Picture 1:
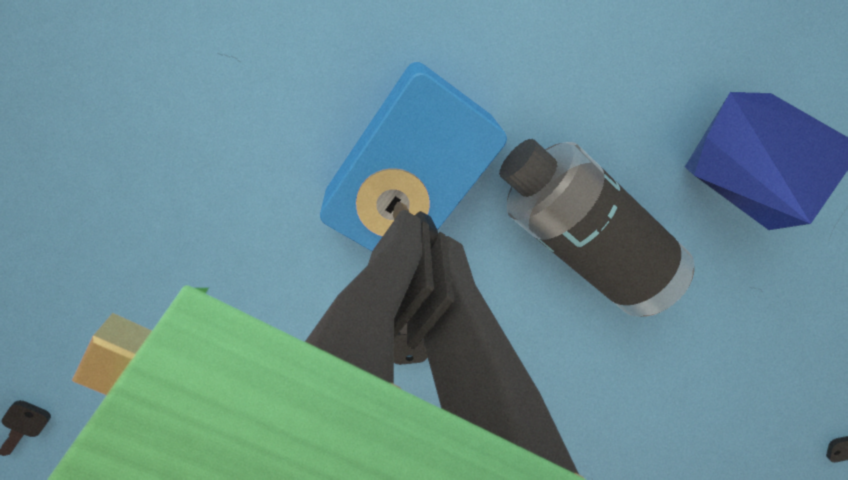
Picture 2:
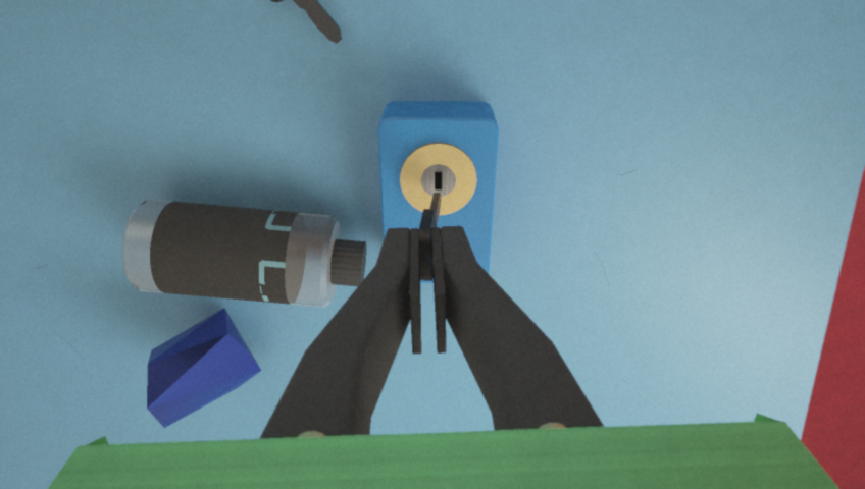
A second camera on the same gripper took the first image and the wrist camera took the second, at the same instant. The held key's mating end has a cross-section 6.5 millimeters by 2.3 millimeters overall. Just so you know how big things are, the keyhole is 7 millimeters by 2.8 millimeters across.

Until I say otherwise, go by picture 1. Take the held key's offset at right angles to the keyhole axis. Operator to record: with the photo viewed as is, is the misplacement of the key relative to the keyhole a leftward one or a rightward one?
Rightward

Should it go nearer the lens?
No

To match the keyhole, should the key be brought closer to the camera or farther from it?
Farther
